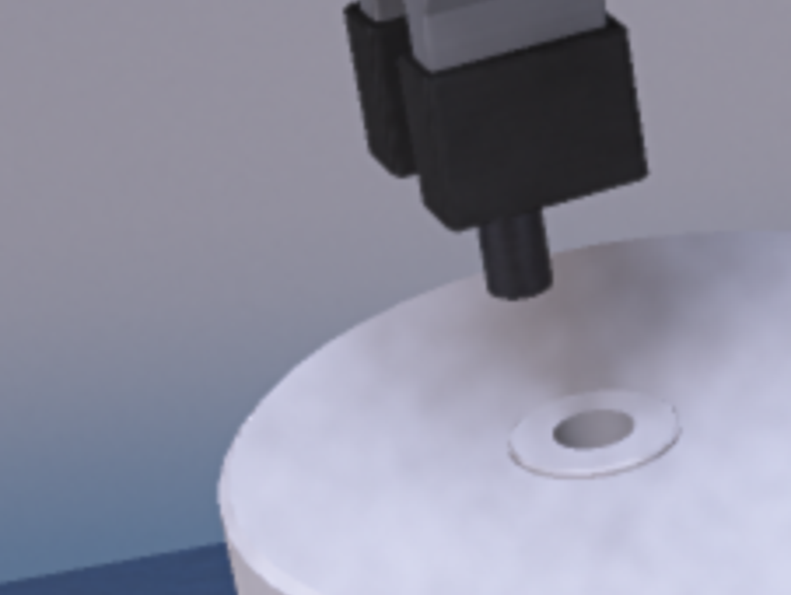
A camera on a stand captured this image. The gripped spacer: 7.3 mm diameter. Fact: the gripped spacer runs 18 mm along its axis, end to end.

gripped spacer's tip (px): (520, 284)
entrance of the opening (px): (593, 429)
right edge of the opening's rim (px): (635, 422)
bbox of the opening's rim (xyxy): [552, 409, 635, 449]
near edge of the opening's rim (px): (597, 448)
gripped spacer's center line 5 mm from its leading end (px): (513, 243)
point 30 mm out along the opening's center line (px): (552, 182)
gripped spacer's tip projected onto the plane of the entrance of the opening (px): (542, 411)

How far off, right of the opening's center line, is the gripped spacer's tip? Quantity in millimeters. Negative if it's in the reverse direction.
-5.2

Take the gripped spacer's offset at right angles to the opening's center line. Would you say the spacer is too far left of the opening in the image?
Yes

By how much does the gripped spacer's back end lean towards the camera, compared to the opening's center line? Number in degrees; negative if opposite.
2

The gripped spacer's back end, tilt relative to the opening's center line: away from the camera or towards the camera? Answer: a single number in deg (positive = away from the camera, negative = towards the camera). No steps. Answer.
-2

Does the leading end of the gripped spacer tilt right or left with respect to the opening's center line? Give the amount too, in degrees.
0 degrees

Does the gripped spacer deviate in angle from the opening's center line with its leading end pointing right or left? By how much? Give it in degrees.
0 degrees

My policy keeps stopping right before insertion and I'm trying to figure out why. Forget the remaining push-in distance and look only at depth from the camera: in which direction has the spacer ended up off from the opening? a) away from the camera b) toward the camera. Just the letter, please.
a

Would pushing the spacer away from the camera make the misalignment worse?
Yes
